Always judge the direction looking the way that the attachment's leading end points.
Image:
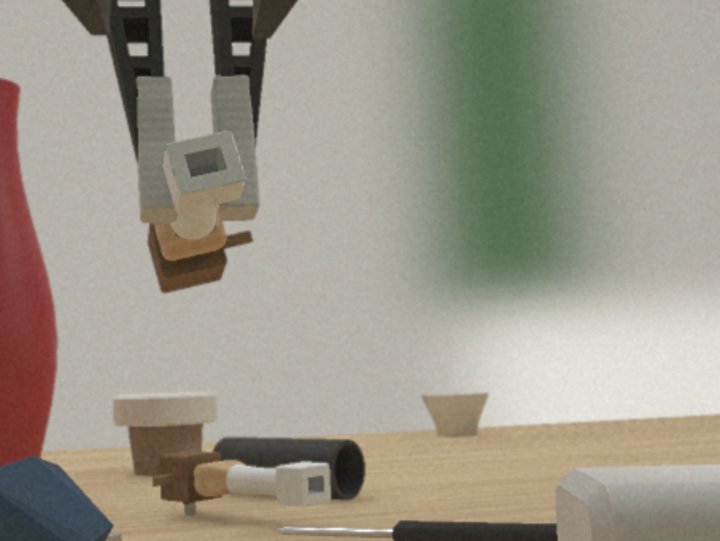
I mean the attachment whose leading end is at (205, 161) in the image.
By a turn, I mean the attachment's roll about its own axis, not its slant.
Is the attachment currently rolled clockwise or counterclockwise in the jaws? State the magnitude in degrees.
Clockwise, 12°
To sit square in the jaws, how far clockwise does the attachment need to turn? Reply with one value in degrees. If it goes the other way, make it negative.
-12
